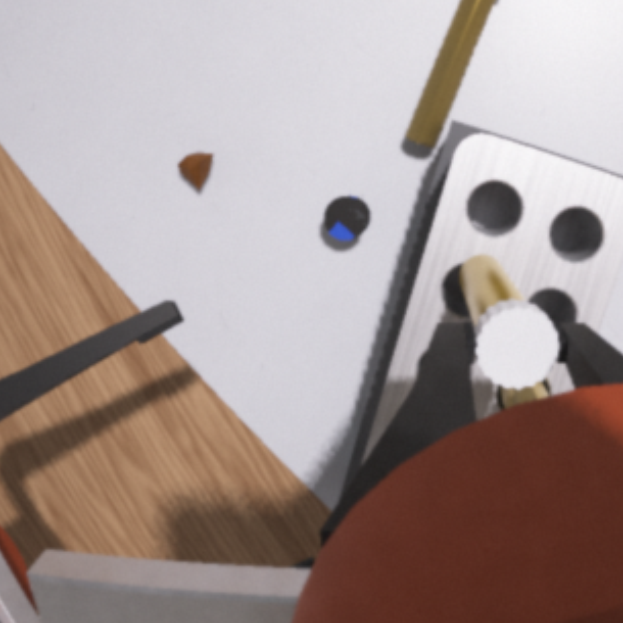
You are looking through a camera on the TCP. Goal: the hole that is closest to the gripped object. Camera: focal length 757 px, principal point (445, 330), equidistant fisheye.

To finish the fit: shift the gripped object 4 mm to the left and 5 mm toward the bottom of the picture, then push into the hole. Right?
No. Tilt the gripped object's rear end 2.7° to the left and 3.7° toward the top of the picture, pivoting on its tip. Then make that move, and slide it straight in.

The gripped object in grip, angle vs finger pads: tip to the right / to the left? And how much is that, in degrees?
Left, 2.7°

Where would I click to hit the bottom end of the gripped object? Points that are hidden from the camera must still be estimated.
(481, 276)

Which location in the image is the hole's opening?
(469, 290)

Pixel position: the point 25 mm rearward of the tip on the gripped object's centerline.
(489, 290)

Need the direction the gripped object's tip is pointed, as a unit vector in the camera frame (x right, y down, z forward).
[-0.05, -0.26, 0.97]

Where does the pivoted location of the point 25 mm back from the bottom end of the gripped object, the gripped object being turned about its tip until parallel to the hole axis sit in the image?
(485, 285)
